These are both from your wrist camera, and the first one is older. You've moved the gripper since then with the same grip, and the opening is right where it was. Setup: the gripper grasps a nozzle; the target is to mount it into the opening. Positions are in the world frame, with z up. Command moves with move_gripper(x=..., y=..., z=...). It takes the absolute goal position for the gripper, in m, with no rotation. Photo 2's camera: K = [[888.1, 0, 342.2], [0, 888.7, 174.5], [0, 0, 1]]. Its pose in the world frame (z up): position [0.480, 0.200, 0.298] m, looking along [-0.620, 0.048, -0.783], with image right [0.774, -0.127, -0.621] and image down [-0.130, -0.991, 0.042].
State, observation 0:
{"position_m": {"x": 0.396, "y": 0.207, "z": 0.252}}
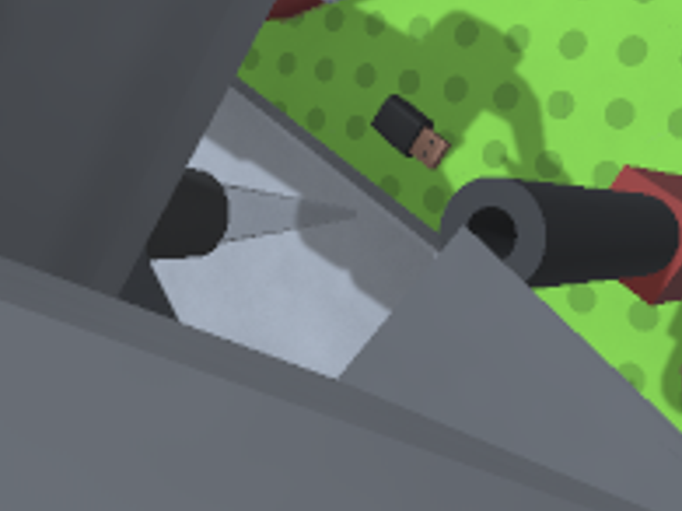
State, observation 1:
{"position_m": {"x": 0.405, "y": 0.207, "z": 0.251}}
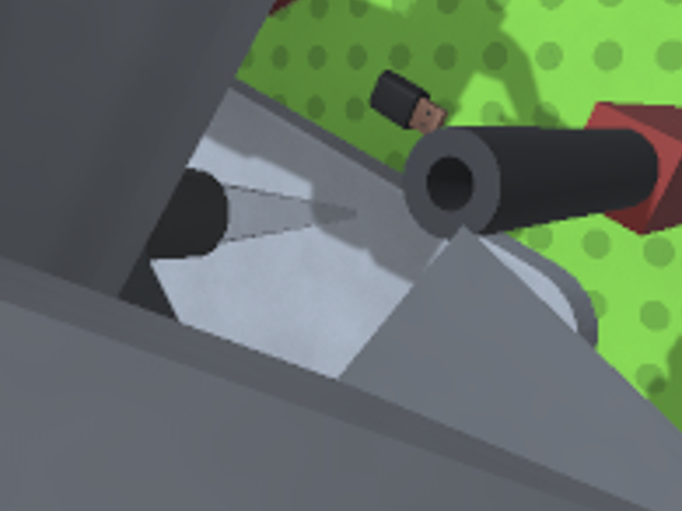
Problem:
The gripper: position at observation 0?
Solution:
{"x": 0.396, "y": 0.207, "z": 0.252}
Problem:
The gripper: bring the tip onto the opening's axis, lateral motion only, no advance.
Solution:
move_gripper(x=0.414, y=0.210, z=0.251)
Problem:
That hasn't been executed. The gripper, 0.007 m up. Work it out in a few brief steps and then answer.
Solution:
Now at {"x": 0.405, "y": 0.207, "z": 0.251}
Move by {"x": 0.000, "y": 0.000, "z": 0.007}
x: 0.405 + 0.000 = 0.405
y: 0.207 + 0.000 = 0.207
z: 0.251 + 0.007 = 0.258
Answer: move_gripper(x=0.405, y=0.207, z=0.258)
